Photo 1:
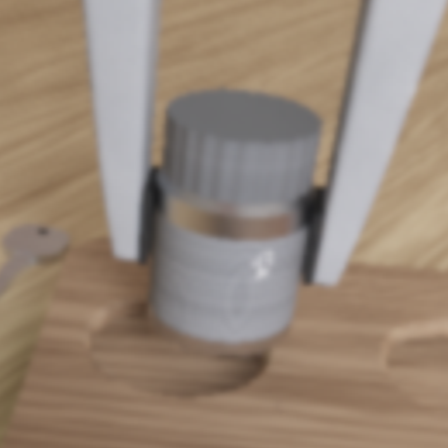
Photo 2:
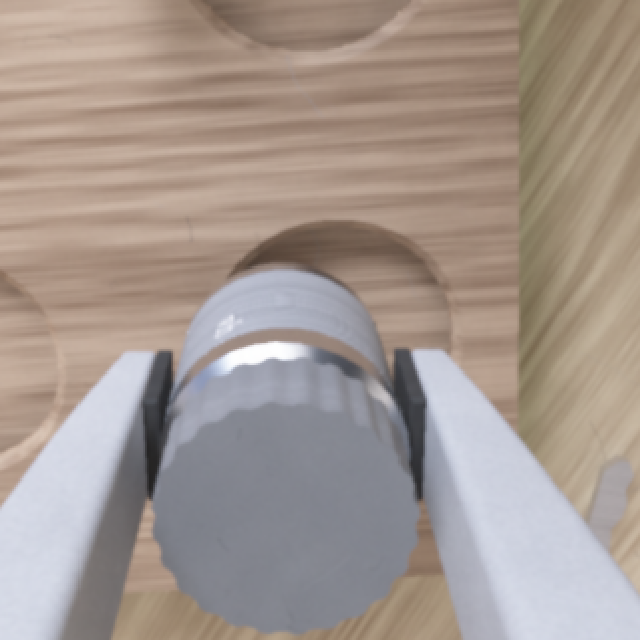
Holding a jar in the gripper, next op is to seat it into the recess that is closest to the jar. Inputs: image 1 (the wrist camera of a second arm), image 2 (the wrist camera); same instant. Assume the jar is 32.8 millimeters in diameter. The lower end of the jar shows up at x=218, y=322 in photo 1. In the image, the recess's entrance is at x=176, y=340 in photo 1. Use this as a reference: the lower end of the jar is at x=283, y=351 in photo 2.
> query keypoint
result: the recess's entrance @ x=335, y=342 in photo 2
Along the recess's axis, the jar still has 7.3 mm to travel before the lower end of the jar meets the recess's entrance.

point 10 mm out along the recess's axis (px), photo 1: x=180, y=304
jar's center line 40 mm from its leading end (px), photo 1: x=239, y=154
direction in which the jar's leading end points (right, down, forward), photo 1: [-0.07, 0.79, 0.61]
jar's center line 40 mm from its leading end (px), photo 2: x=284, y=484
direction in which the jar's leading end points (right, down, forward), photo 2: [0.03, -0.28, 0.96]
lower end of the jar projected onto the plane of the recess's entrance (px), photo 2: x=282, y=334
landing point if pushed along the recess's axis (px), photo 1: x=215, y=349
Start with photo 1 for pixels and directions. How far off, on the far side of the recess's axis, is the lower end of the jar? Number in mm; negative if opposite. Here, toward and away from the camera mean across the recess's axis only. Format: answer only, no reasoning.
-2.0
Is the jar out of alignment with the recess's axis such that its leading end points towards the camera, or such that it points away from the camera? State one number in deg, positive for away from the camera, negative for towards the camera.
0.0
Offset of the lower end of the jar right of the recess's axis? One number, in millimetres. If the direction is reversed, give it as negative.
+9.2
